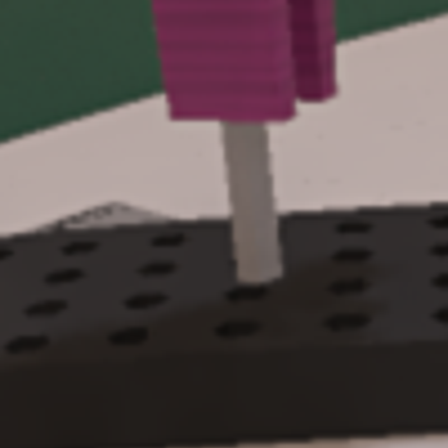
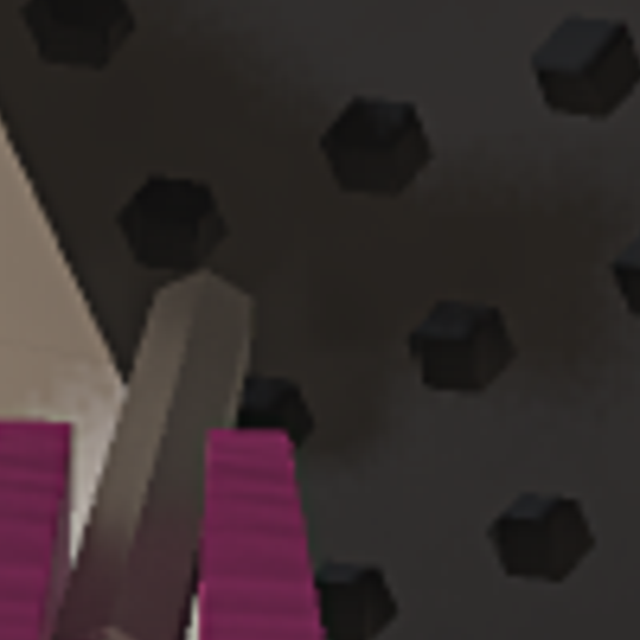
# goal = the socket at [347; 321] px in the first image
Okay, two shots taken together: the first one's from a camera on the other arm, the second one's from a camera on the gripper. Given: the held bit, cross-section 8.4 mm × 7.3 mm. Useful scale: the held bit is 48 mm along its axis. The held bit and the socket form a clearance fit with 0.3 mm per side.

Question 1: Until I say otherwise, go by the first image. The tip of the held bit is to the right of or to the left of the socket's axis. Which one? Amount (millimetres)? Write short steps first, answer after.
Tip at x=260, y=275, socket at x=347, y=321
Gap along the axis ≈ 8.9 mm
Pushed straight in, it lands at x=265, y=324
Its miss has a component of 81.5 px left
Scale that way ≈ 5.89 px/mm
Offset = 81.5 / 5.89 = 13.8 mm
Answer: 13.8 mm left

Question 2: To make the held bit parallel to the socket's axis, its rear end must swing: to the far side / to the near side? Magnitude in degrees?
6 degrees to the far side

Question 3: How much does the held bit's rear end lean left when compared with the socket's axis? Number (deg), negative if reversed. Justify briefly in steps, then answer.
Tip at x=260, y=275
20 mm back along its center line: x=248, y=165
If it were straight, that would be at x=249, y=161
The difference has a component of 0.8 px left
At about 6.12 px/mm, that's 0.8 / 6.12 = 0.1 mm
Its rear end leans asin(0.1 / 20) = 0° that way
Answer: 0

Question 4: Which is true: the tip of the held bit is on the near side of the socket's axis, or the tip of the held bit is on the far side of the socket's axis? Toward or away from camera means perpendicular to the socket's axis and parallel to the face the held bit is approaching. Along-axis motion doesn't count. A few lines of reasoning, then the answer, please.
The first image: tip at x=260, y=275, socket at x=347, y=321
The second image: tip at x=204, y=316, socket at x=261, y=419
Let g be the gap along the axis, d the offset away from the first image's camera, and s the offset to the right in the first image
s ≈ -13.8 mm
In the first image it looks 9.0 mm out along the axis: 0.93 g + 0.36 d + 0.01 s = 9.0
In the second image it looks -4.3 mm across the axis (right is positive): 0.89 d + 0.46 s = -4.3
Solving: g = 8.9 mm, d = 2.3 mm
Answer: far side
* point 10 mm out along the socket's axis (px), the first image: x=342, y=265
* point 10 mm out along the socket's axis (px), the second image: x=261, y=479
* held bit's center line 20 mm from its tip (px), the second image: x=170, y=449
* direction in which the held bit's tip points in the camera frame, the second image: [0.15, -0.36, 0.92]
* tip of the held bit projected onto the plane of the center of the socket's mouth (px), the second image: x=207, y=269
